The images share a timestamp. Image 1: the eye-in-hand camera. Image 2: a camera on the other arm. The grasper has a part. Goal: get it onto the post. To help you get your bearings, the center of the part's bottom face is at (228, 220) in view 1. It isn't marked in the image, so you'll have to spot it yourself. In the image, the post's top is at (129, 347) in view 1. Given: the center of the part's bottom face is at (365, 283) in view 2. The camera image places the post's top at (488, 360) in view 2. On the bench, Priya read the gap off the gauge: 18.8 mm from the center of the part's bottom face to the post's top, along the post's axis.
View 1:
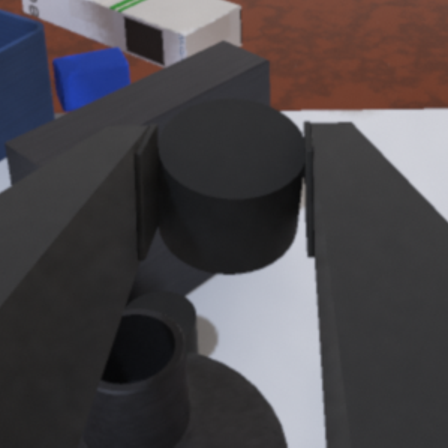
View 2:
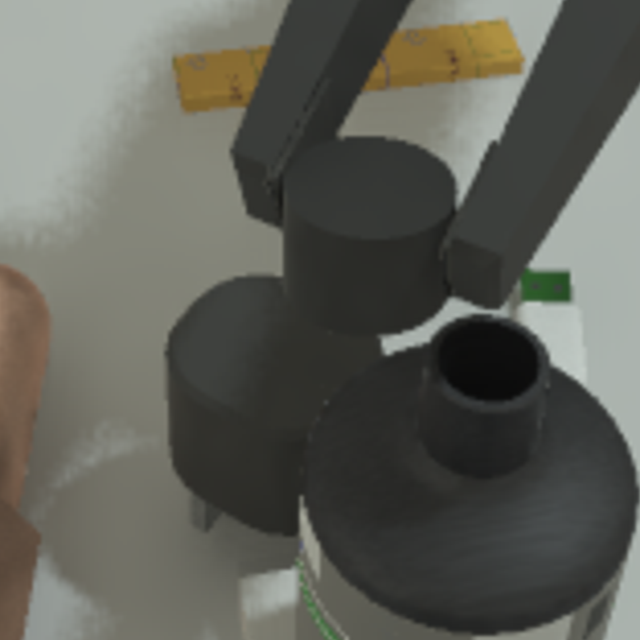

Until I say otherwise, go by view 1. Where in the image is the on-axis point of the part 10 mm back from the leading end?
(231, 178)
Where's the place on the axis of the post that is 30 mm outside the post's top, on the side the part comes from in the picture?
(115, 204)
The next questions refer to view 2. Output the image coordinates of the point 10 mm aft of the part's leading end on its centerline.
(368, 227)
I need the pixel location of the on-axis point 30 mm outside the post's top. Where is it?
(510, 223)
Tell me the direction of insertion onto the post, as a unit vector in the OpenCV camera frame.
[-0.02, 0.72, 0.69]
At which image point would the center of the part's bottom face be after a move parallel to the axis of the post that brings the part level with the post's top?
(359, 366)
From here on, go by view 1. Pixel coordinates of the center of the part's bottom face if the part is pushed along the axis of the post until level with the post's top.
(231, 304)
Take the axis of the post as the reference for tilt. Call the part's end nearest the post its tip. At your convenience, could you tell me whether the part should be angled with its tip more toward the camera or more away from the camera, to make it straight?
Toward
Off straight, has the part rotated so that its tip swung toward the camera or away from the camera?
Away from the camera
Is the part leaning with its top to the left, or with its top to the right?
Top to the right
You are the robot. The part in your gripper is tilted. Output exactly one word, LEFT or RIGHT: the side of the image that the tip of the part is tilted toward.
LEFT
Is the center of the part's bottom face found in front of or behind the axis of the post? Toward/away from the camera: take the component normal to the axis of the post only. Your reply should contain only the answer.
Behind
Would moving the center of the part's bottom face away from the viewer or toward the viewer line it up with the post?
Toward
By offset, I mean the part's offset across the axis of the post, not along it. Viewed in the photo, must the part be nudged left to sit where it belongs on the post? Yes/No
Yes
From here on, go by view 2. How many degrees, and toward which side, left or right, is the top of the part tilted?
2 degrees, left
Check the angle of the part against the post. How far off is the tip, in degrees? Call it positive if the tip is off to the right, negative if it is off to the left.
+2°
